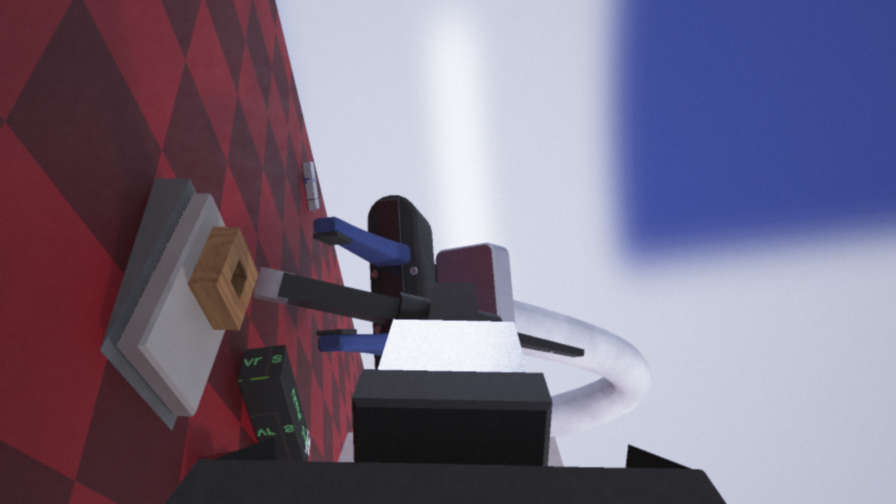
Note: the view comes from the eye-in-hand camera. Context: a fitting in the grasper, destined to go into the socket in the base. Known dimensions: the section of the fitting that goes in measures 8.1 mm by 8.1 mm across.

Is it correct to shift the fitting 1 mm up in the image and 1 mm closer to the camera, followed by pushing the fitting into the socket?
No. Swing the fitting's tail end 11.9 degrees up in the image and 16.5 degrees closer to the camera, pivoting on its tip. Roll it 26.4 degrees clockwise, as seen from its tail end. Then make that move, and guide it straight in.
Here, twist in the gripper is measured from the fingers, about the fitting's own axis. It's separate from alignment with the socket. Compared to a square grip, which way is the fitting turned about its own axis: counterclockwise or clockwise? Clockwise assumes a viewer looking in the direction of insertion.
clockwise
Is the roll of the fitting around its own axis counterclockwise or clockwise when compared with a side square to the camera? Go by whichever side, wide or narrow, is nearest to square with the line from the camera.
clockwise
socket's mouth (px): (239, 278)
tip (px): (256, 282)
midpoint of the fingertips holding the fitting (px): (453, 319)
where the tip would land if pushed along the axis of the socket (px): (241, 282)
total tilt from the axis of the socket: 20.3 degrees
